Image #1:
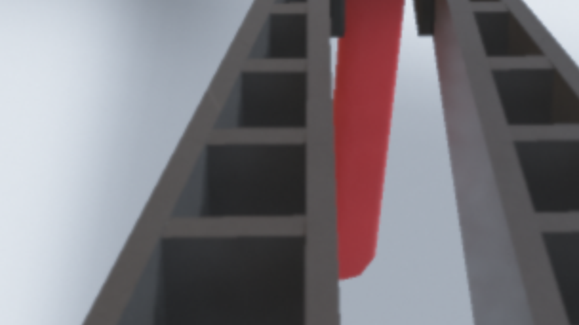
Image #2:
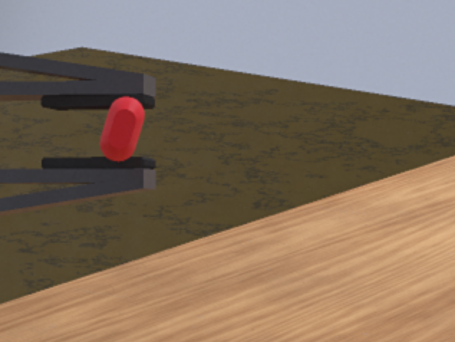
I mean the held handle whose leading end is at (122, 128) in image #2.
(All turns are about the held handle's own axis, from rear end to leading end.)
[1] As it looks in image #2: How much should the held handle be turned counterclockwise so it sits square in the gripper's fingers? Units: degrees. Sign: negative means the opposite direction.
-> +17

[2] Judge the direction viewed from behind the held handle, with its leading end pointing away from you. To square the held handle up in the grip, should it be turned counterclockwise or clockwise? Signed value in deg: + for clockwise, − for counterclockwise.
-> +17

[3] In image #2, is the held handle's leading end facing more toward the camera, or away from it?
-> toward

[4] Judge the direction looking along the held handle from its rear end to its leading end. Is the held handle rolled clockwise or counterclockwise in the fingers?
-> counterclockwise

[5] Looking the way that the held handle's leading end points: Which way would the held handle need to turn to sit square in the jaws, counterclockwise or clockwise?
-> clockwise
